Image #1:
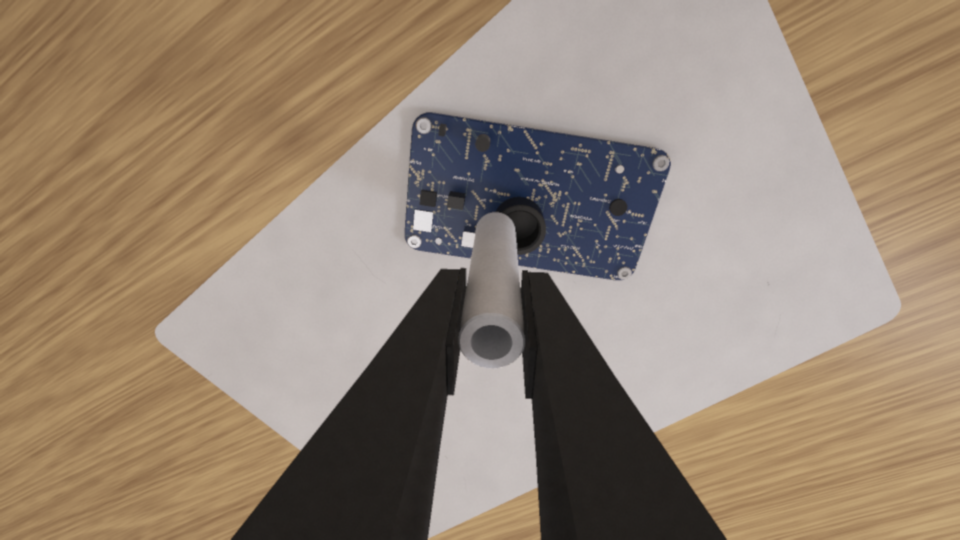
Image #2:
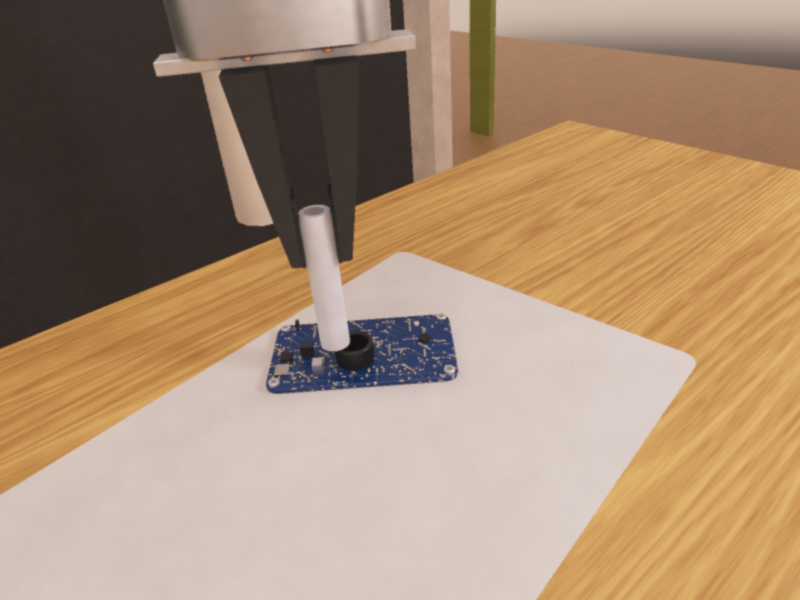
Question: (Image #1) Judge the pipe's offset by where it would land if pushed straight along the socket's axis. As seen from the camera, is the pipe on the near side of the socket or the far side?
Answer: near
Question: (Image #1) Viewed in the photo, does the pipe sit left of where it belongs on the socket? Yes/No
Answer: Yes
